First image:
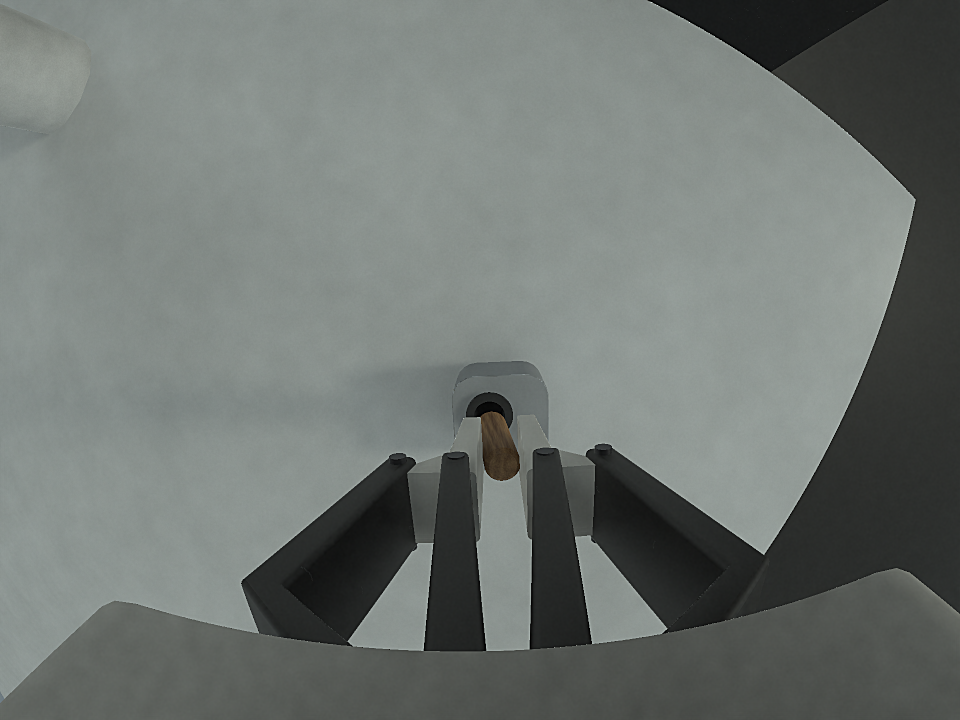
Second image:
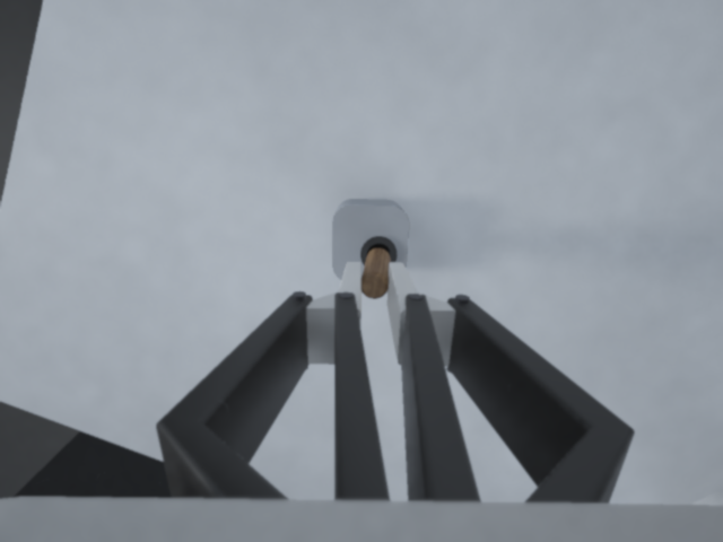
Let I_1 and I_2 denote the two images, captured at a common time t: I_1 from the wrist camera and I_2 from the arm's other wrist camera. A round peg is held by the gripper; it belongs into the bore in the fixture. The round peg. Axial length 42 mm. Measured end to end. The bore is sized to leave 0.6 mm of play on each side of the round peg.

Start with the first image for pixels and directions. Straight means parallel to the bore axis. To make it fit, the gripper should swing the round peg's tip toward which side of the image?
Right
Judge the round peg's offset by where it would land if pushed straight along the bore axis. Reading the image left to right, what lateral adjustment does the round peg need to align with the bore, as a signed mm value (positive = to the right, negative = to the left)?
-0.7 mm
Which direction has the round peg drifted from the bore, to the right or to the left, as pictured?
It has drifted to the right.
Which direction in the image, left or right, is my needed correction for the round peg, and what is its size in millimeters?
Left, 0.7 mm
